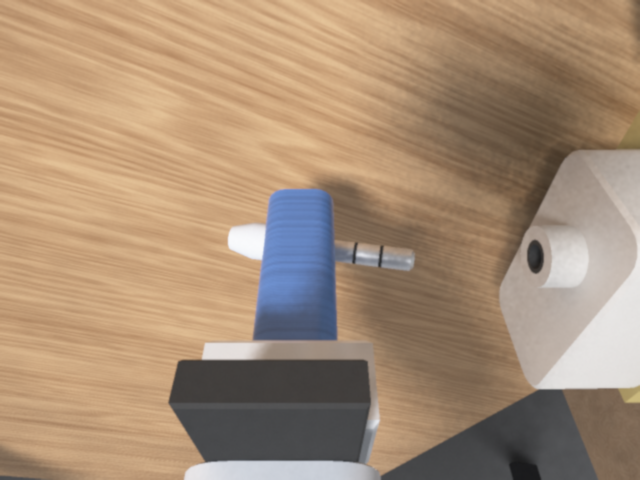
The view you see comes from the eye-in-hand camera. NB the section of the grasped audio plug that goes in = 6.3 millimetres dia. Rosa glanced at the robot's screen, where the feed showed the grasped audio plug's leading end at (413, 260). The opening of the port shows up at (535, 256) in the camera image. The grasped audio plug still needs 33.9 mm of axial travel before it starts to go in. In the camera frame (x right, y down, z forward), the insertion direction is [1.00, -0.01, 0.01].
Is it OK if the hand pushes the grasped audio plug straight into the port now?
Not yet. Tilt the grasped audio plug's rear end 8° toward the bottom of the picture and 9° nearer to the camera, pivoting on its leading end. Move the grasped audio plug 0.0007 m toward the top of the picture and 0.0029 m nearer to the camera. Then push it straight in.
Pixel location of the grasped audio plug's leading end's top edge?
(414, 252)
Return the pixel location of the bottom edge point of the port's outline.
(535, 269)
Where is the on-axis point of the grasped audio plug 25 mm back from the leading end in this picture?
(328, 249)
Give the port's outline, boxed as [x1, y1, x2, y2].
[529, 244, 541, 269]
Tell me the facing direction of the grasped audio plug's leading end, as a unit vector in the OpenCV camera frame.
[0.98, 0.12, -0.15]
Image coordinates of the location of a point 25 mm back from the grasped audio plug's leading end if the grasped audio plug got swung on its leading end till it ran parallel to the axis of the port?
(327, 261)
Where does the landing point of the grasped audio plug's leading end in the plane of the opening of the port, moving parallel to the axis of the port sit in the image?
(530, 259)
